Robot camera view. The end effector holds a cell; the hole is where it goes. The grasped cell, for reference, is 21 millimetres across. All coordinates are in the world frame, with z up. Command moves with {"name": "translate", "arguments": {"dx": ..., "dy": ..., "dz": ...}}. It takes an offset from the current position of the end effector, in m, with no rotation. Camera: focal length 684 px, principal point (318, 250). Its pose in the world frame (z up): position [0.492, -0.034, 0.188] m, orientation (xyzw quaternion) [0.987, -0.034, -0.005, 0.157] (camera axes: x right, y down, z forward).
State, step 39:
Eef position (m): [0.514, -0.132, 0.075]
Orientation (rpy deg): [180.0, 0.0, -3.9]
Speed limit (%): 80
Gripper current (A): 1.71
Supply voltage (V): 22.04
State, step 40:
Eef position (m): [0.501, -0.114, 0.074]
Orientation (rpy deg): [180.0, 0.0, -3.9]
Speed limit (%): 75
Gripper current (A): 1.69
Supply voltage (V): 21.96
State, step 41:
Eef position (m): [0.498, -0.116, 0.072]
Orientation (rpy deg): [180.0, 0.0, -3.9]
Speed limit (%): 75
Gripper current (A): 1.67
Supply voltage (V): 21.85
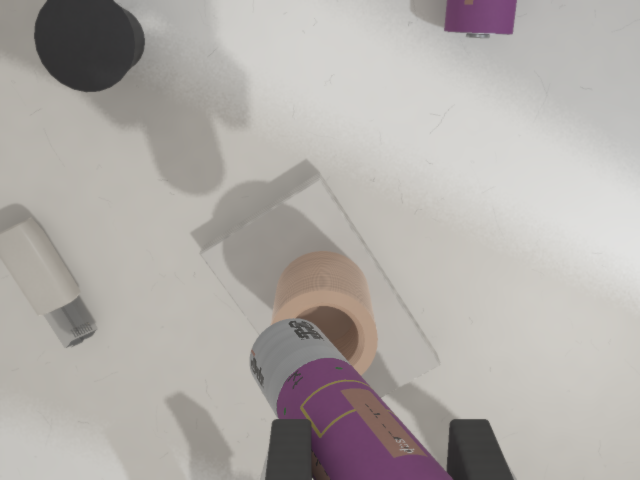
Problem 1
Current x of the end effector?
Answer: 0.498
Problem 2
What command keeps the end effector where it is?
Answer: {"name": "translate", "arguments": {"dx": 0.000, "dy": 0.000, "dz": 0.000}}
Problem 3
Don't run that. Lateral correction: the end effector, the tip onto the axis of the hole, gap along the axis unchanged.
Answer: {"name": "translate", "arguments": {"dx": 0.009, "dy": -0.009, "dz": 0.000}}
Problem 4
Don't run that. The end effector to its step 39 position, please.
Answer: {"name": "translate", "arguments": {"dx": 0.016, "dy": -0.016, "dz": 0.003}}
